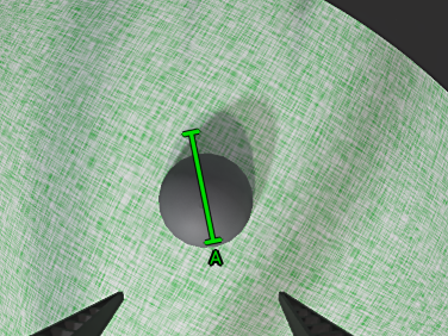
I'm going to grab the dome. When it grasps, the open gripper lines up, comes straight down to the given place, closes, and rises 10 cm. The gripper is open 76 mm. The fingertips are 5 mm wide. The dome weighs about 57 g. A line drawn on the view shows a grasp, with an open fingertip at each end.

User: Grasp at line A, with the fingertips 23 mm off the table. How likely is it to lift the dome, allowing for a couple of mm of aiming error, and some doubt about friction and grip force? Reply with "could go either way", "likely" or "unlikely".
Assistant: unlikely
